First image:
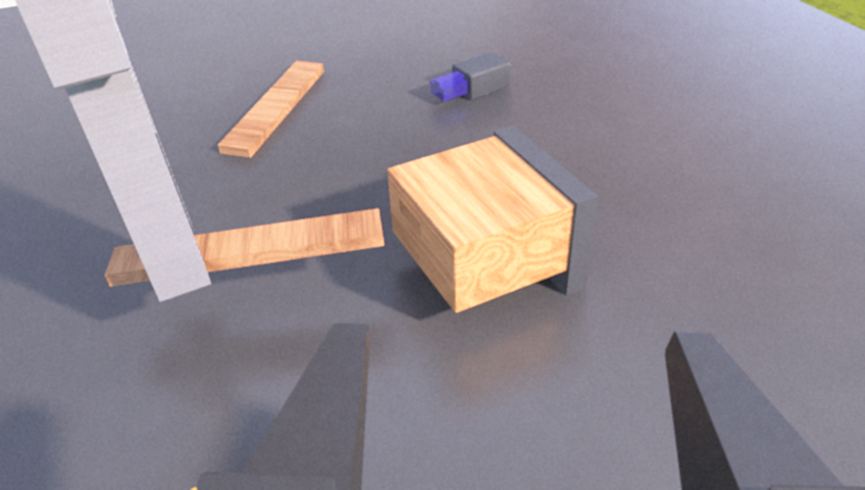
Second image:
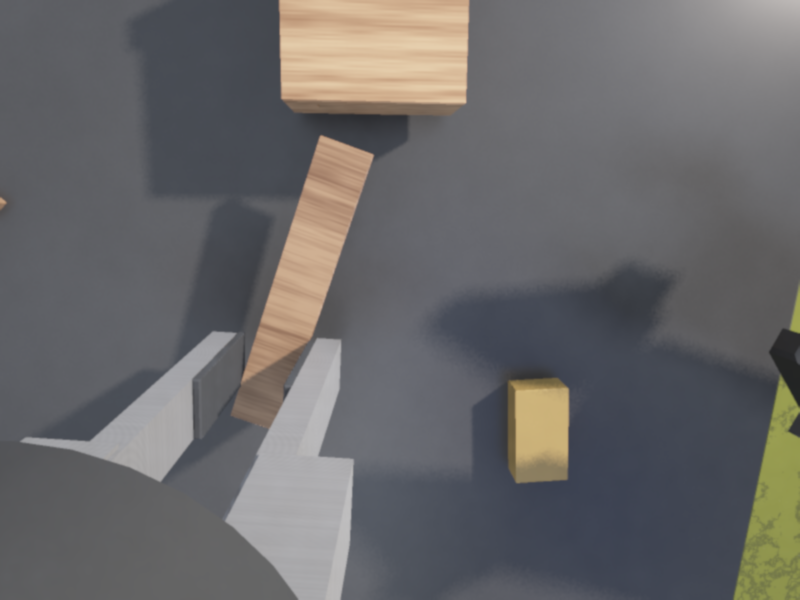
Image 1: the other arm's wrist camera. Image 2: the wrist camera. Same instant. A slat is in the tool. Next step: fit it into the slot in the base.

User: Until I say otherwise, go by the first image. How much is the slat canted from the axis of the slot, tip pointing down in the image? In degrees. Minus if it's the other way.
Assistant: 10

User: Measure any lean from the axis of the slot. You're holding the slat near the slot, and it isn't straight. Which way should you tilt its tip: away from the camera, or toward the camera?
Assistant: away

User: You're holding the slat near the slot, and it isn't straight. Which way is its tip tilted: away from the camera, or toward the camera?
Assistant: toward

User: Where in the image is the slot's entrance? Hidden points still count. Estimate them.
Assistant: (409, 217)

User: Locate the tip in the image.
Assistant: (381, 226)

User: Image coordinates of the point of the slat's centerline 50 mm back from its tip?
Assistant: (230, 248)

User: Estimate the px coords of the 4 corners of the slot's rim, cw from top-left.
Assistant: (399, 198), (420, 223), (420, 237), (399, 211)

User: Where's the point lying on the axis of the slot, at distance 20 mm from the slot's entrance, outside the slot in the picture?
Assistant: (355, 235)

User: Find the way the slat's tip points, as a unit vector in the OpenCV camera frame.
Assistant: [0.99, -0.15, 0.06]

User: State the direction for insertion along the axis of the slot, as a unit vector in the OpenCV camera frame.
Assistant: [0.89, -0.31, 0.34]

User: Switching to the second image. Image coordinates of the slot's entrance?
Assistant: (347, 106)

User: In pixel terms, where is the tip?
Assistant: (347, 145)

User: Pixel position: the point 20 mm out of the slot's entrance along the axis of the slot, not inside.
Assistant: (347, 179)

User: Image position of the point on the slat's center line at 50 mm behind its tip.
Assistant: (293, 307)

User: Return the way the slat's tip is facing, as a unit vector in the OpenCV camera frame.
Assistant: [0.34, -0.92, -0.19]

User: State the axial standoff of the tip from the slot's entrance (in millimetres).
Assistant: 10.6 mm

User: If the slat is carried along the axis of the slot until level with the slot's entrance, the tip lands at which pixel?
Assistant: (347, 106)

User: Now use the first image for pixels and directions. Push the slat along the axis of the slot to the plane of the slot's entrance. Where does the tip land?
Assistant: (409, 217)
